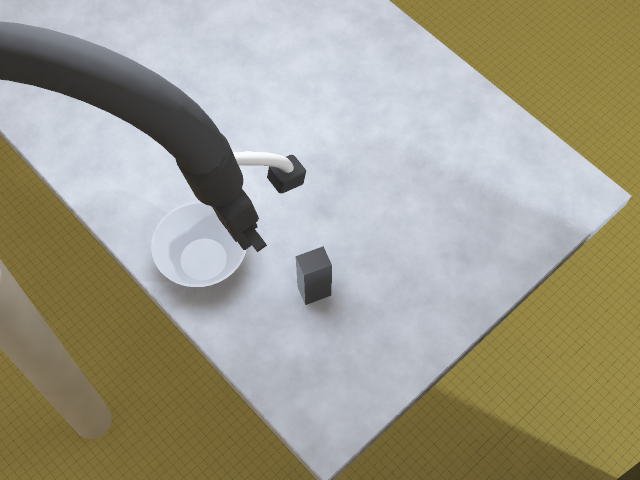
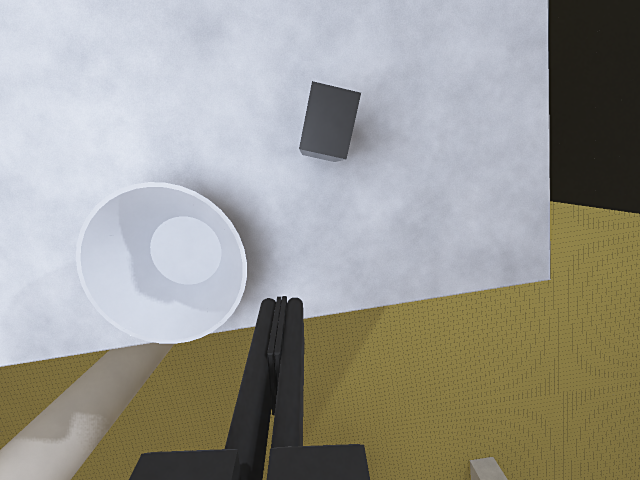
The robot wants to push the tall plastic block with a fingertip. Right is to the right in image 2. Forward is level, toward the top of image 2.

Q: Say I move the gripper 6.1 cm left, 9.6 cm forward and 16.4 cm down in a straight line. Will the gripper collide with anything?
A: No.
